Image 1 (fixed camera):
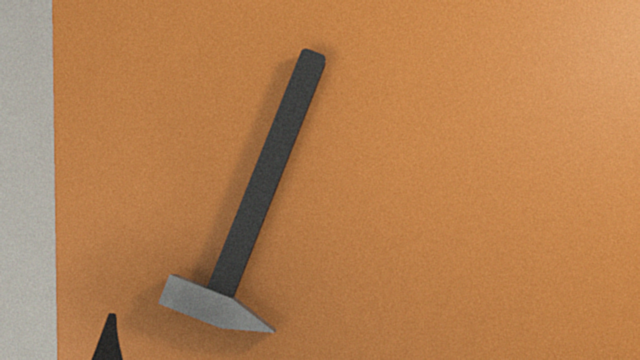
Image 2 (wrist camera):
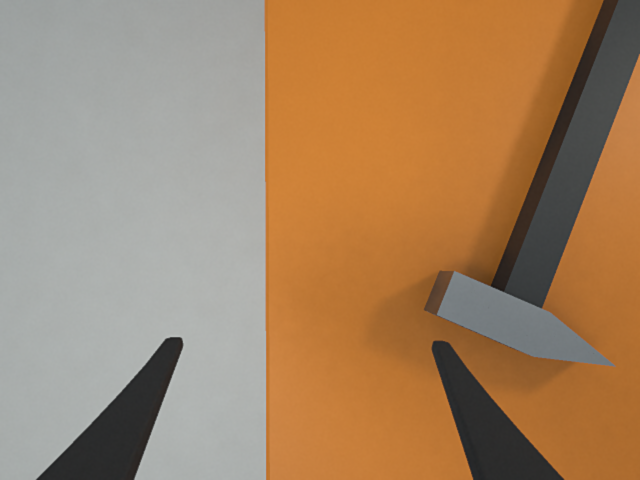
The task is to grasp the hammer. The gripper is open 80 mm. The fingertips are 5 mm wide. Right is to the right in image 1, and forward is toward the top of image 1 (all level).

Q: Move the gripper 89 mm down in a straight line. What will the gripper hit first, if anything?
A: The table
